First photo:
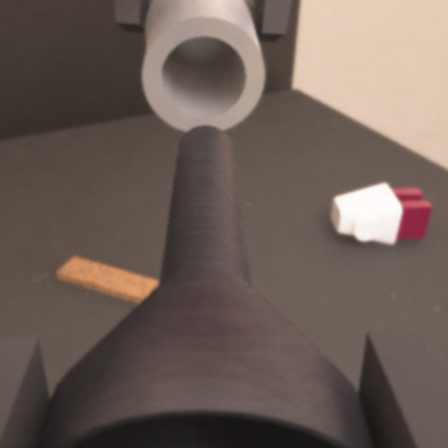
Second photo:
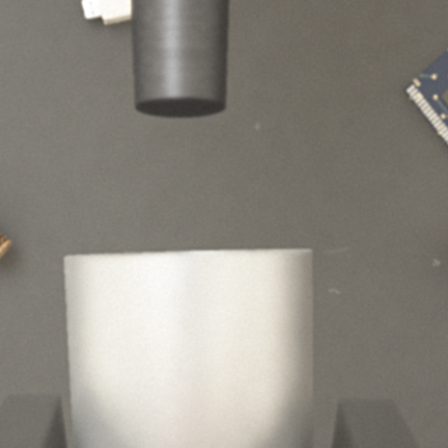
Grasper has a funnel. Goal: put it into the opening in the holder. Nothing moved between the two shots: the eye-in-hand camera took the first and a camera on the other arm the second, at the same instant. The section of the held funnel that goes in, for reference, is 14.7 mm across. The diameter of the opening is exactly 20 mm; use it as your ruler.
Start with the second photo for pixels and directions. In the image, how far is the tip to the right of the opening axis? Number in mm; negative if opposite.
-0.5
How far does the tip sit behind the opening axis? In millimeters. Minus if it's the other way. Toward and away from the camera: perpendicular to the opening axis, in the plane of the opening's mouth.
8.5
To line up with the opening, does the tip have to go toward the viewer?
Yes
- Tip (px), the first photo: (205, 149)
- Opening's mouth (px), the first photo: (203, 78)
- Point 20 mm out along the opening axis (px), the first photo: (205, 117)
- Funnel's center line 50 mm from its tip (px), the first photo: (205, 318)
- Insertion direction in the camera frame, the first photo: [0.00, -0.60, 0.80]
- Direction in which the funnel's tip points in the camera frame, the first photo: [0.02, -0.61, 0.79]
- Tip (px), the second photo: (180, 108)
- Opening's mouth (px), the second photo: (188, 253)
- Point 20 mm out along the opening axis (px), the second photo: (183, 78)
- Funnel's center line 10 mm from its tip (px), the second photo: (179, 27)
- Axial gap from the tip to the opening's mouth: 18.5 mm
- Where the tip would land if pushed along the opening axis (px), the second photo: (184, 252)
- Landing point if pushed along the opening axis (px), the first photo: (203, 112)
